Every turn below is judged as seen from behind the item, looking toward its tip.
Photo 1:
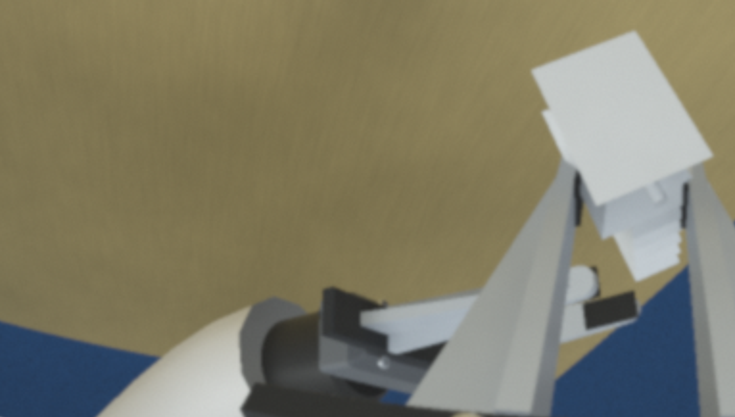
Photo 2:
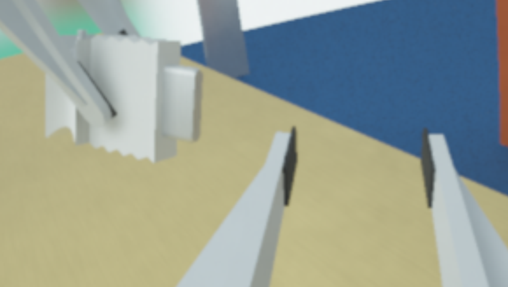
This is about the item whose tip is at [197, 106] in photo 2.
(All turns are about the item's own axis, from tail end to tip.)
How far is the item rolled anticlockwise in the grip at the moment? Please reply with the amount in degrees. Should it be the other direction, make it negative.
25
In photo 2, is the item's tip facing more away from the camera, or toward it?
Toward
